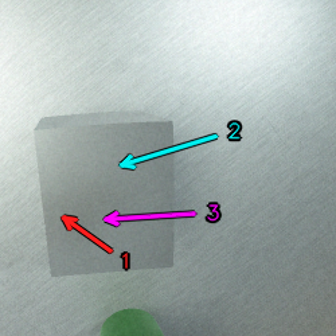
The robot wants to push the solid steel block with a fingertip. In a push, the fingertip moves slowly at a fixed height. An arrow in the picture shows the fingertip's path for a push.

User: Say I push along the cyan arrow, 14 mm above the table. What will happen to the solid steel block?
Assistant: It slides along with almost no turn.
